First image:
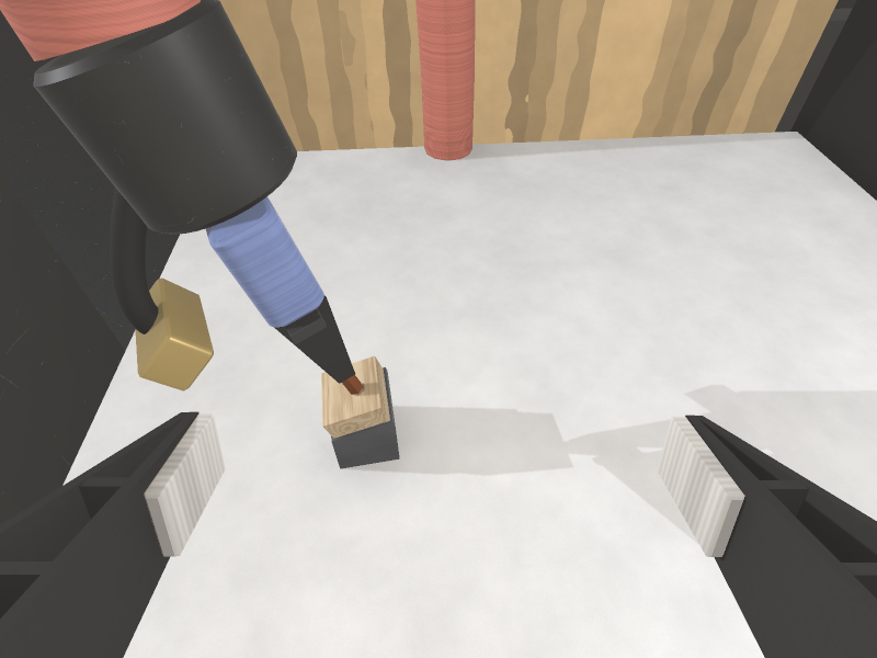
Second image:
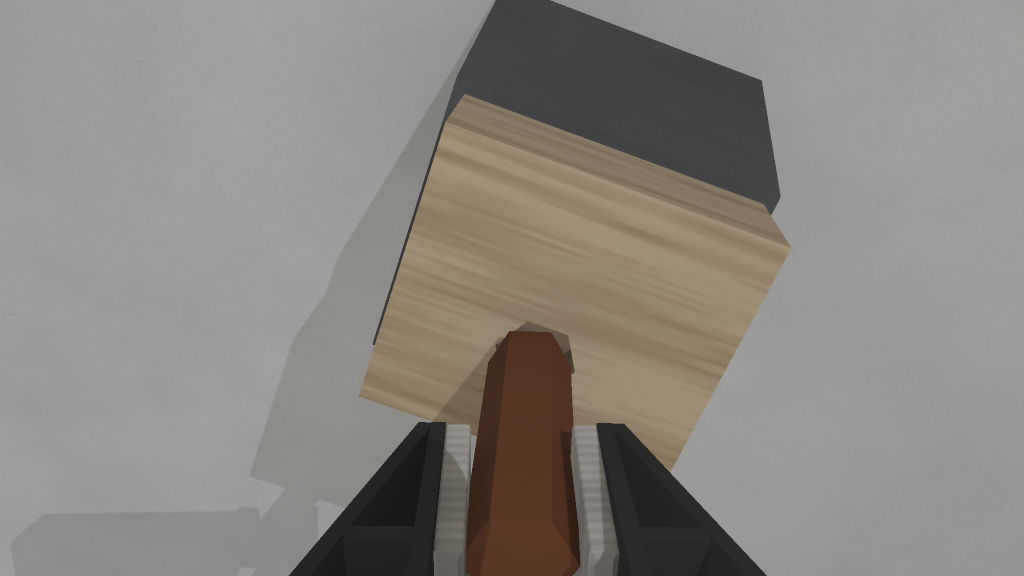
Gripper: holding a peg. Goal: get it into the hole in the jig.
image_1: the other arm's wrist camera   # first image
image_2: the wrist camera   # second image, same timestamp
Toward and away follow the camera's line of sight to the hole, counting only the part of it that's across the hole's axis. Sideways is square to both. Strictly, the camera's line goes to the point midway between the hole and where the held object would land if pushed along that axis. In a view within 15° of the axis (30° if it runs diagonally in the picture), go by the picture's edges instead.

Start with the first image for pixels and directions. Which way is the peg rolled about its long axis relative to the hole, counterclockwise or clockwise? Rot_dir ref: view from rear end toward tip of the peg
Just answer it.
counterclockwise
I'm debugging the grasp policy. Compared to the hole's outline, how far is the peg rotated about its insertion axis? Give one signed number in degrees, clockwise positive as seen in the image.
-18.2°
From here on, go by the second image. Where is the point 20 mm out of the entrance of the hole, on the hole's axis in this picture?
(525, 449)
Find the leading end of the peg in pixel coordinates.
(529, 363)
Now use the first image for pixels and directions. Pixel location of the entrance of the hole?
(357, 389)
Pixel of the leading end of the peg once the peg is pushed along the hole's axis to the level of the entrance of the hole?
(357, 390)
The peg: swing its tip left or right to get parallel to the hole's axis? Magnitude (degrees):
left, 1.6 degrees
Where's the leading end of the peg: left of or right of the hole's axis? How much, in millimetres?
left, 0.6 mm
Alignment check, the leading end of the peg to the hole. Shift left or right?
right
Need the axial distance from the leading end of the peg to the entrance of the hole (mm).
2.4 mm
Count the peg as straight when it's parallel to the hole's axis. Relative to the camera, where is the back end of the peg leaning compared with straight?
Away from the camera
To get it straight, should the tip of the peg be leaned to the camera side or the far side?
Lean it 2.3° to the far side.
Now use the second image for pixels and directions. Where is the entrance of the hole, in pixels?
(535, 358)
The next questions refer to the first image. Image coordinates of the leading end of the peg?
(355, 388)
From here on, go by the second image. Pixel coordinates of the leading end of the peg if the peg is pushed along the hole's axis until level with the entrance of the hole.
(530, 354)
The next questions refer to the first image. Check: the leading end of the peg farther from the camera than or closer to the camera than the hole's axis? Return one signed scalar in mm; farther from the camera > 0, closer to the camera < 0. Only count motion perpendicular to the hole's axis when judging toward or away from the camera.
-0.6
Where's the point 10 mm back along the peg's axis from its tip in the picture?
(349, 379)
